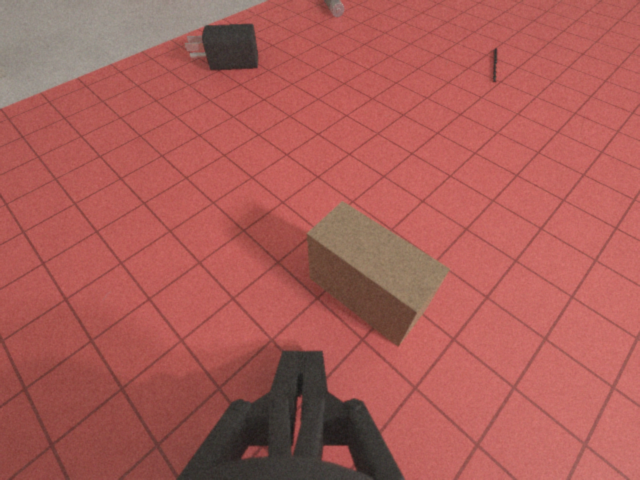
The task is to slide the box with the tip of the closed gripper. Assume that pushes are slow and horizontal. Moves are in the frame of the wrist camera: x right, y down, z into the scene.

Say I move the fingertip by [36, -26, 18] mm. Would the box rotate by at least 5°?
Yes

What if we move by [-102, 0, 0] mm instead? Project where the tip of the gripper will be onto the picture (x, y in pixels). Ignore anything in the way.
[92, 362]

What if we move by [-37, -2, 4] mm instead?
[229, 355]
